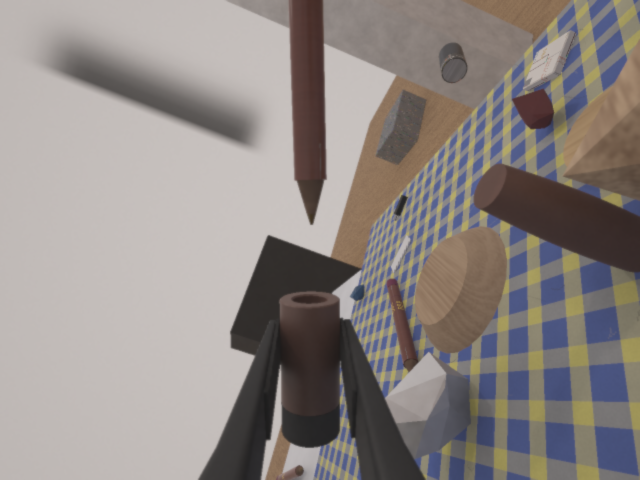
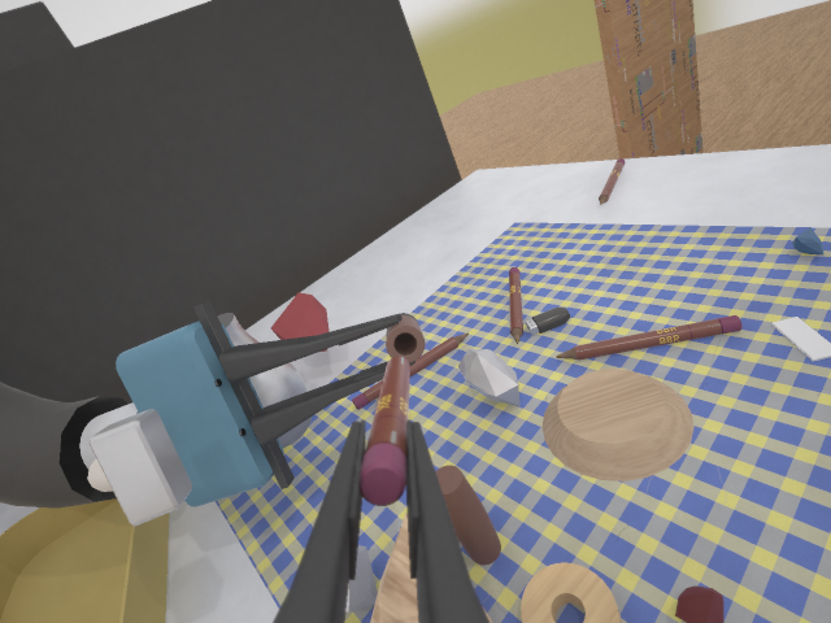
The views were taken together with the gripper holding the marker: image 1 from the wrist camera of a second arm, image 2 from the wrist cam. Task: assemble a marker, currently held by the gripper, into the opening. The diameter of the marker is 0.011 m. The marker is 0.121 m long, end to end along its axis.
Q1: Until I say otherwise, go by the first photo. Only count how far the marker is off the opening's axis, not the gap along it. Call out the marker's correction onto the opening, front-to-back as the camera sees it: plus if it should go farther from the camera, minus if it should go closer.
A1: +4.5 mm
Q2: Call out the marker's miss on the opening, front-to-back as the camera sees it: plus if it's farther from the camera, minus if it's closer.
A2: -4.5 mm
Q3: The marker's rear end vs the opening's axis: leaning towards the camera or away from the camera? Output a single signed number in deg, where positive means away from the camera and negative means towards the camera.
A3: -3
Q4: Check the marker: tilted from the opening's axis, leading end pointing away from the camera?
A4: yes
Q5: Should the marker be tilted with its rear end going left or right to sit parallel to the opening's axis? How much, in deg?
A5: right, 1°
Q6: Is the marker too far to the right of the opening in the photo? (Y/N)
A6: Y
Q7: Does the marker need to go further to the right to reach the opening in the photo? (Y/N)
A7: N
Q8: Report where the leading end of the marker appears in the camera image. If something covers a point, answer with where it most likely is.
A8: (311, 224)
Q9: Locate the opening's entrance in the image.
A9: (310, 298)
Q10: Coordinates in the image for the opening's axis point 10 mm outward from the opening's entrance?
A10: (309, 271)
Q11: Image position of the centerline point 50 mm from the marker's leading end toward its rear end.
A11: (307, 70)
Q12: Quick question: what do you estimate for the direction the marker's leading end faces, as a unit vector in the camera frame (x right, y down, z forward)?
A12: [0.02, 0.99, 0.14]
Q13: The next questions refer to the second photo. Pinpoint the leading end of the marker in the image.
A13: (399, 360)
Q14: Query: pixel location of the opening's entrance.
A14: (405, 344)
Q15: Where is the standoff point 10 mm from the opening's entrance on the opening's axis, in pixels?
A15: (406, 348)
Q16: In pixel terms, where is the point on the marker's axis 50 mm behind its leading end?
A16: (395, 391)
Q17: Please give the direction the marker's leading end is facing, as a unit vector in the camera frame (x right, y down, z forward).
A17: [0.00, -0.13, 0.99]
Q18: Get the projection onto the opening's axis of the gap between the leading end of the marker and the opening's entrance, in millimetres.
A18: 27.0 mm
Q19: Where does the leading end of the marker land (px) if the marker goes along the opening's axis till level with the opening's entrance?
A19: (398, 348)
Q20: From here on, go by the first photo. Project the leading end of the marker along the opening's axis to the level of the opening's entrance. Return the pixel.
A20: (312, 301)
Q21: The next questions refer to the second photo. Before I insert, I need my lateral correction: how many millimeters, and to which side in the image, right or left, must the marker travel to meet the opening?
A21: 3.9 mm, right
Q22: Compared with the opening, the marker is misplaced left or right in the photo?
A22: Left
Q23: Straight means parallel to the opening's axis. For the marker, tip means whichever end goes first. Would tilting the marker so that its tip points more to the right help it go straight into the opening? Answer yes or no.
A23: no
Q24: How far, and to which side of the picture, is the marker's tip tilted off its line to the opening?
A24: 3° to the right
